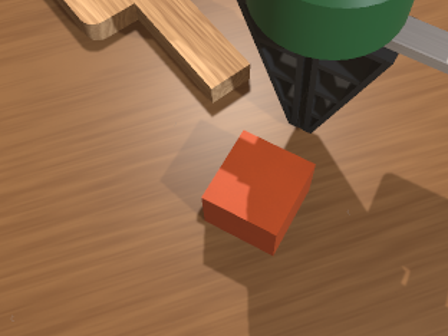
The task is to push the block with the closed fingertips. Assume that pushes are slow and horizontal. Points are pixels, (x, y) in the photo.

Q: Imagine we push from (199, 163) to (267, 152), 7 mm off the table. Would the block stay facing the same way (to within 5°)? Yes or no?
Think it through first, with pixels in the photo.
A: In the photo, it goes mostly right.
The center of mass is at (258, 193). Projected to the push's height, it's at (258, 199).
The push's line passes above the center of mass.
Pushing right, above the center of mass, turns it clockwise.
Answer: No
